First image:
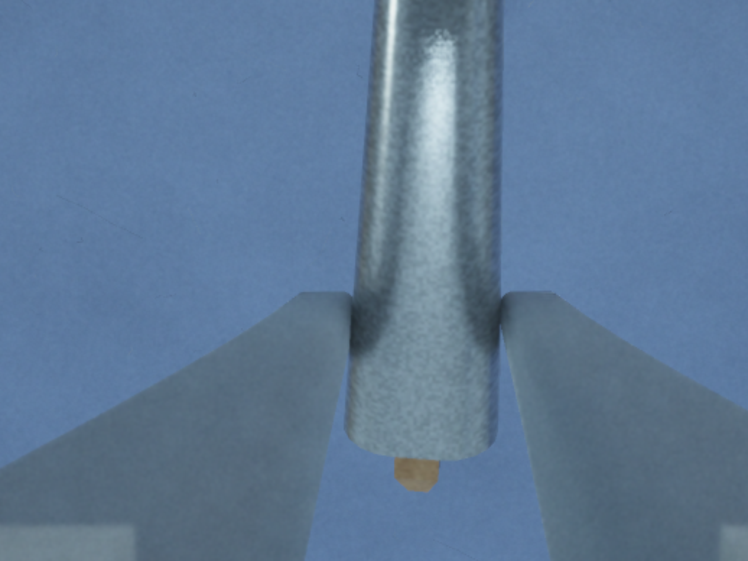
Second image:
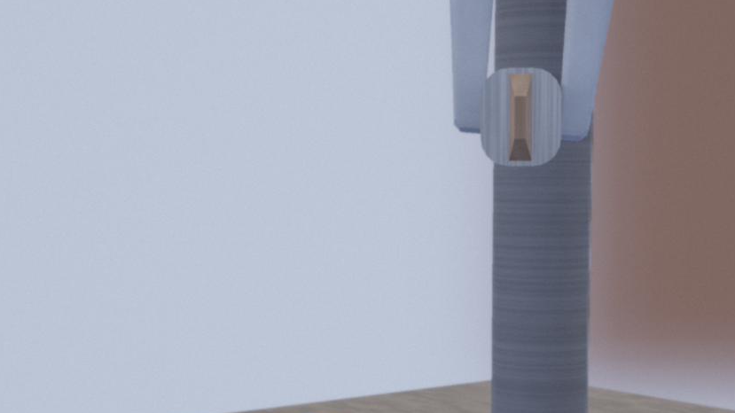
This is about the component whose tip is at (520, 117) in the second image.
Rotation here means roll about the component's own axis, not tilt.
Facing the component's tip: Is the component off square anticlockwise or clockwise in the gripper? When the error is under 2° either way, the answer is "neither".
Anticlockwise

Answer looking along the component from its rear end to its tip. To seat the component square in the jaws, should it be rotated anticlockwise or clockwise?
Anticlockwise

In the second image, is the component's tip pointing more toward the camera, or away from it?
Toward
